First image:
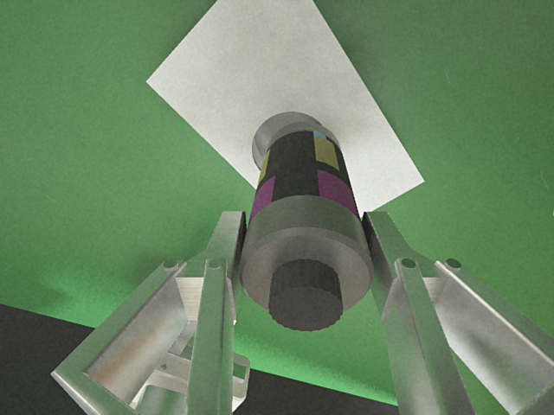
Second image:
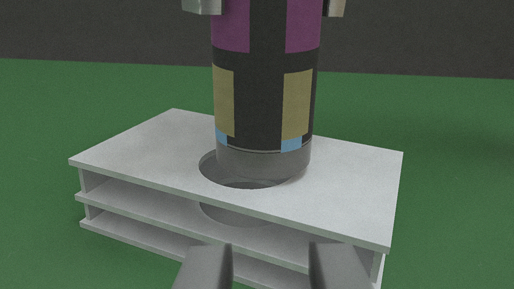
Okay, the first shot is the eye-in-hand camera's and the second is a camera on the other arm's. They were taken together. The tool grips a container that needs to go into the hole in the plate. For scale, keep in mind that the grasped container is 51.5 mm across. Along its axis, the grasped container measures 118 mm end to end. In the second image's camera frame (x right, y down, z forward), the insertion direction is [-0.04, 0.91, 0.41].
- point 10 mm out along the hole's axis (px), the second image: x=247, y=147

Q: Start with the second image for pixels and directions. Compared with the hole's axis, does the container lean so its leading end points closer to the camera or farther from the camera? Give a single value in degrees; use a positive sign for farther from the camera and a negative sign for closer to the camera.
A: 1
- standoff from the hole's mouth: 4 mm
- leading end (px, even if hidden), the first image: x=303, y=158
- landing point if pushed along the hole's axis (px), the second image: x=262, y=164
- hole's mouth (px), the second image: x=247, y=164
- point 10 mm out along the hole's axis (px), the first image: x=291, y=157
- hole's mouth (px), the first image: x=291, y=151
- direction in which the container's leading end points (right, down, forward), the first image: [0.06, -0.58, 0.81]
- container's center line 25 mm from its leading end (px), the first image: x=303, y=176
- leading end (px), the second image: x=263, y=158
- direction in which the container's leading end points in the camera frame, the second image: [-0.01, 0.90, 0.43]
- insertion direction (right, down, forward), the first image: [0.02, -0.58, 0.81]
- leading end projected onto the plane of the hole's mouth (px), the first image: x=302, y=155

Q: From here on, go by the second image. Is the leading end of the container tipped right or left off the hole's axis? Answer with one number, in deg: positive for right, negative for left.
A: 2

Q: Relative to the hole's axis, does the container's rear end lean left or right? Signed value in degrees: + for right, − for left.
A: -2
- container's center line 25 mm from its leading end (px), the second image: x=264, y=115
